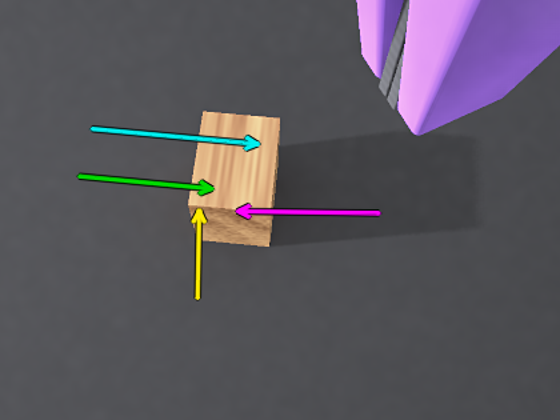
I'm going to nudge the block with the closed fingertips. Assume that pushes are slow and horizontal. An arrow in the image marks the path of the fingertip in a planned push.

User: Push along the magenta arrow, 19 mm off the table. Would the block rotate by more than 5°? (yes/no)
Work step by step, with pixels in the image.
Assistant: The push goes from (378, 213) to (238, 211).
In the image, it goes mostly left.
The center of mass is at (237, 181).
The push's line passes below the center of mass.
Pushing left, below the center of mass, turns it clockwise.
Answer: yes
